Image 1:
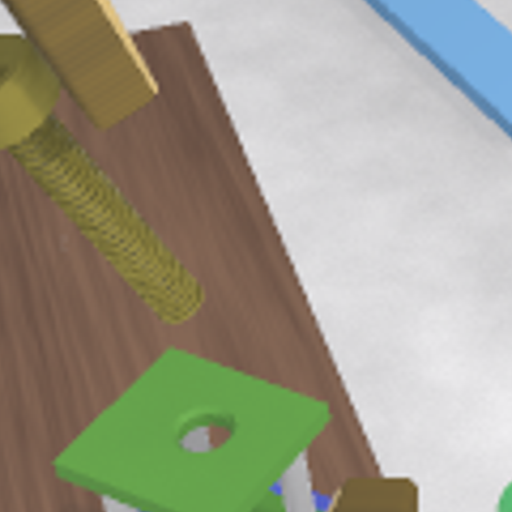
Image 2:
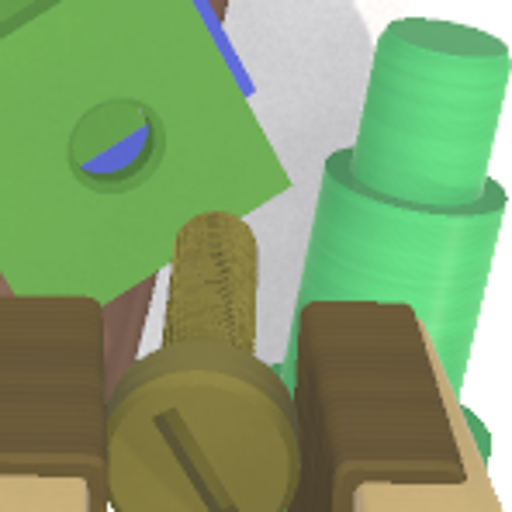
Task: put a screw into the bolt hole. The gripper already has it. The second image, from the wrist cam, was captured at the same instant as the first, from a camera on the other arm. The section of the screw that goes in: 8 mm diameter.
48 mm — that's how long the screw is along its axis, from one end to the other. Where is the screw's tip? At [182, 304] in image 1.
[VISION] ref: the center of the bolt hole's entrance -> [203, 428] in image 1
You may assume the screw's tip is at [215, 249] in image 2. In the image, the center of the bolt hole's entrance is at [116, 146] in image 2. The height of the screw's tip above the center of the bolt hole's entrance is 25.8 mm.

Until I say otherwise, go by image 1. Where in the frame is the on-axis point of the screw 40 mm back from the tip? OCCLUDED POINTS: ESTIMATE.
[17, 116]
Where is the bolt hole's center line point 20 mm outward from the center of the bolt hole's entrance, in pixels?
[179, 336]
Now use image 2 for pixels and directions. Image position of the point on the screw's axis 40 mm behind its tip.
[201, 424]
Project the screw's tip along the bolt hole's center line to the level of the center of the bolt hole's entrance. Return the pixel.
[131, 147]
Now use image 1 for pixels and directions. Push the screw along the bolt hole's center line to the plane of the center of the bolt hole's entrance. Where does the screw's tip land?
[212, 426]
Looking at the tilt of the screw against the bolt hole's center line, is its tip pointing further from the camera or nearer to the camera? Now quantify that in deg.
Further, 1°
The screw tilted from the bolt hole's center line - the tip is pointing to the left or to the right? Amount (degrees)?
Right, 22°
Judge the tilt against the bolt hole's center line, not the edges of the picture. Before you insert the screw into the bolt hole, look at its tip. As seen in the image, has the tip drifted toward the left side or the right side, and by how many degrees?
The right side, 22 degrees
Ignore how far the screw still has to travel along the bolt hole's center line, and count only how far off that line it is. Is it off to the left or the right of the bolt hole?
right
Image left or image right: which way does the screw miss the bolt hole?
Image right
